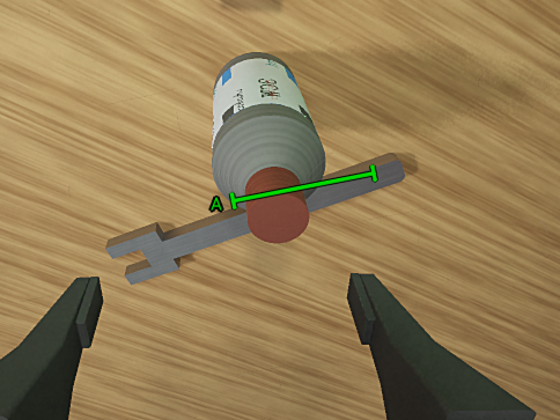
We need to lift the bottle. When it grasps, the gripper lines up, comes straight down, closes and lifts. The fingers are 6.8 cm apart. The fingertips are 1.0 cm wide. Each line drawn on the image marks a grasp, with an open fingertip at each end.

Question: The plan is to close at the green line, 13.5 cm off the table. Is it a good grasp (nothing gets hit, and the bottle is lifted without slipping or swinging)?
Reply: Yes
